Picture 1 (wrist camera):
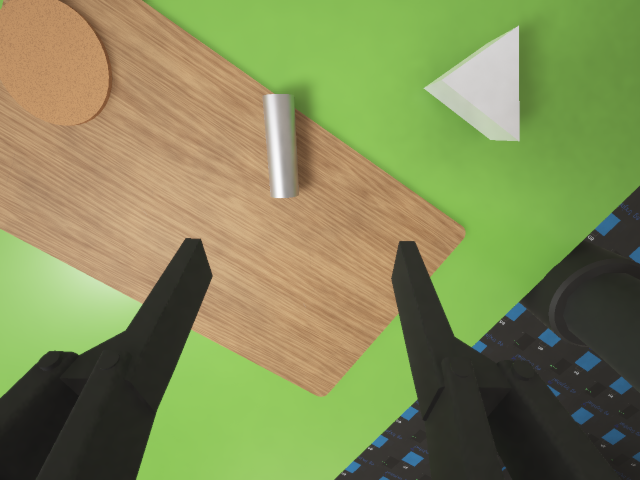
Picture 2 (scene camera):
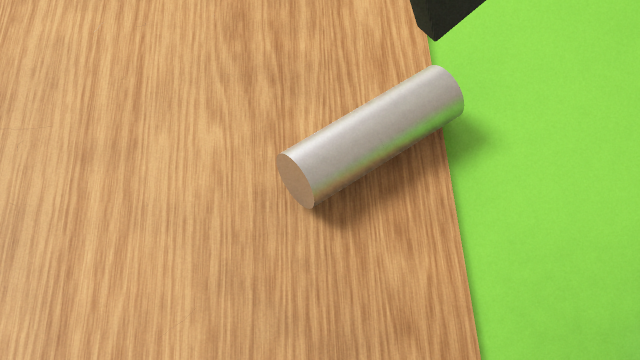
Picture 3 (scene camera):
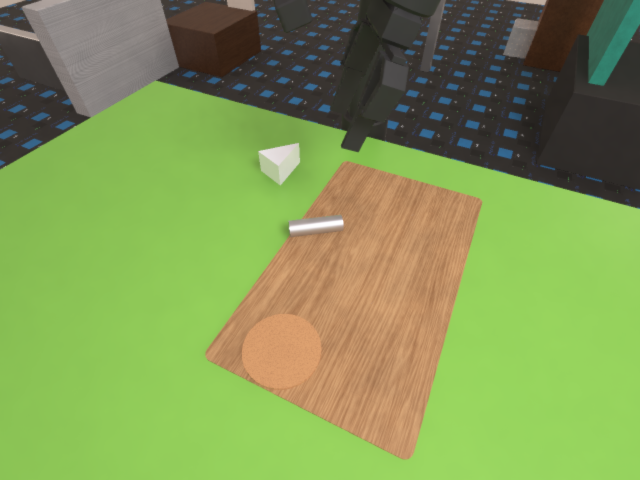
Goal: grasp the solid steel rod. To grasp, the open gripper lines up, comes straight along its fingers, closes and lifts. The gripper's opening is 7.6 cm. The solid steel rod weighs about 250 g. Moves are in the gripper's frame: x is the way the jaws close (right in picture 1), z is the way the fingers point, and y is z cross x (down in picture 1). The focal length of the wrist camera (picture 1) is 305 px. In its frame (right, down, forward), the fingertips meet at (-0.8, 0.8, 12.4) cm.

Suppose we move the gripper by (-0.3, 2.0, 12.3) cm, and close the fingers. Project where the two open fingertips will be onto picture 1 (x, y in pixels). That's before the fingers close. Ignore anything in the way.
(259, 167) and (359, 168)

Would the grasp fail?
Yes

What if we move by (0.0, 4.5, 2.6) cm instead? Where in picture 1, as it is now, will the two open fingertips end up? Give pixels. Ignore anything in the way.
(240, 284) and (374, 286)

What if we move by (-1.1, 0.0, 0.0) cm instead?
(179, 258) and (366, 260)

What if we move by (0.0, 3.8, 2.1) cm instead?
(235, 283) and (377, 285)

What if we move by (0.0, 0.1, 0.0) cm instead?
(207, 259) and (394, 262)
